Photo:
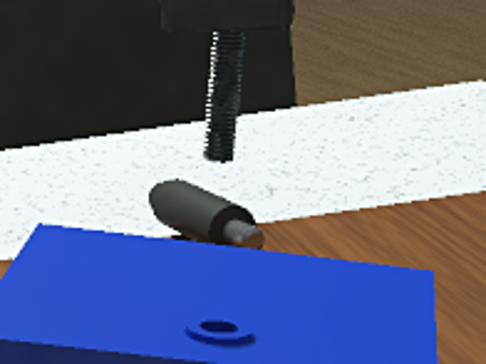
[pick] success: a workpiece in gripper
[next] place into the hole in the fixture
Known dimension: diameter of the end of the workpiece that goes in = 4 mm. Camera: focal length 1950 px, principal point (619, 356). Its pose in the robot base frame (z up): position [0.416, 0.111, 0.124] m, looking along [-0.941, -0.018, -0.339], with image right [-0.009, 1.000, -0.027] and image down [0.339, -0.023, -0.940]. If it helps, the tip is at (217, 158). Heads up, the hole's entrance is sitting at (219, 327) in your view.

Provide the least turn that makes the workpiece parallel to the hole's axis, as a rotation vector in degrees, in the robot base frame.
[0, 0, 0]

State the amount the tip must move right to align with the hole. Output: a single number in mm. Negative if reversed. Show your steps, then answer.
Tip at (217, 158), hole at (219, 327)
Gap along the axis ≈ 22.0 mm
Pushed straight in, it lands at (202, 325)
Its miss has a component of 17.1 px left
Scale that way ≈ 8.0 px/mm
Offset = 17.1 / 8.0 = 2.1 mm
Final answer: 2.1

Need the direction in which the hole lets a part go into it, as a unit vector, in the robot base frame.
[0.02, -0.18, -0.98]

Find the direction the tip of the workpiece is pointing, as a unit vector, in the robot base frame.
[0.02, -0.18, -0.98]

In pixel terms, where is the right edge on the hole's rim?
(238, 328)

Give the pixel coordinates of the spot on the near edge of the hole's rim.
(218, 333)

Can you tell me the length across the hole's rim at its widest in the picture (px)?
39 px

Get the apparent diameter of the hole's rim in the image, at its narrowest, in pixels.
13 px

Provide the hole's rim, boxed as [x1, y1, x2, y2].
[199, 320, 238, 333]

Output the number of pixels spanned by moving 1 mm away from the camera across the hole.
2.6

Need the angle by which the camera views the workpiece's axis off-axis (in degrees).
76°

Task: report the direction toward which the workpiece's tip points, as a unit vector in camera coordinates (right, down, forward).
[-0.16, 0.94, 0.32]

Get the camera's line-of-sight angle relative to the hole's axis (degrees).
71°

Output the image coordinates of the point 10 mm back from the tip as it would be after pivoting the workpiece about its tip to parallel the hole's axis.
(225, 80)

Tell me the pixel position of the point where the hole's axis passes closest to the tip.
(235, 161)
